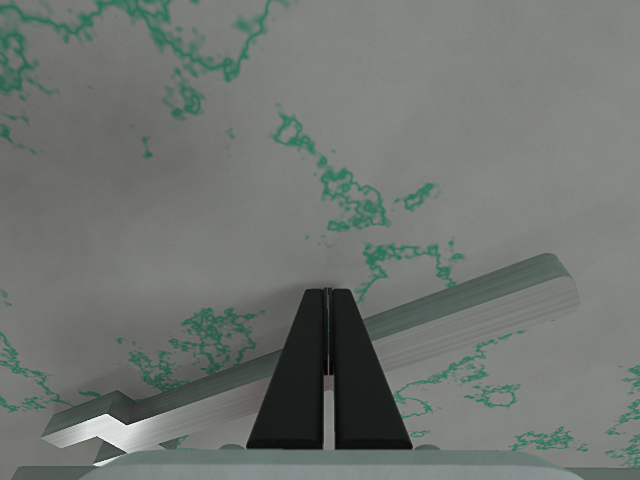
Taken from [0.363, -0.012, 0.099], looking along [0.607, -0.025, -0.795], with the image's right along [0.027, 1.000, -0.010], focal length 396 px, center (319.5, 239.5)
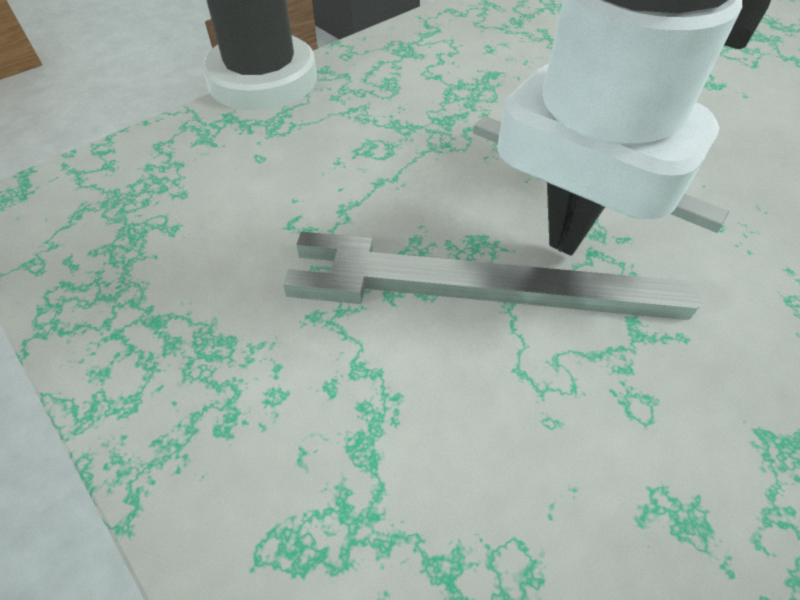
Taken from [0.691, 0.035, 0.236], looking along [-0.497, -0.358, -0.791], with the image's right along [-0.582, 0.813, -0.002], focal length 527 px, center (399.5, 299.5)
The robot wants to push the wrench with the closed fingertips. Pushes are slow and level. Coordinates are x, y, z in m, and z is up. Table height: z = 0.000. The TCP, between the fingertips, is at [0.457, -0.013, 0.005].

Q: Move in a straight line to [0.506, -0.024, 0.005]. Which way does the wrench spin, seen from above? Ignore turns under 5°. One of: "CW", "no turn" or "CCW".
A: CW
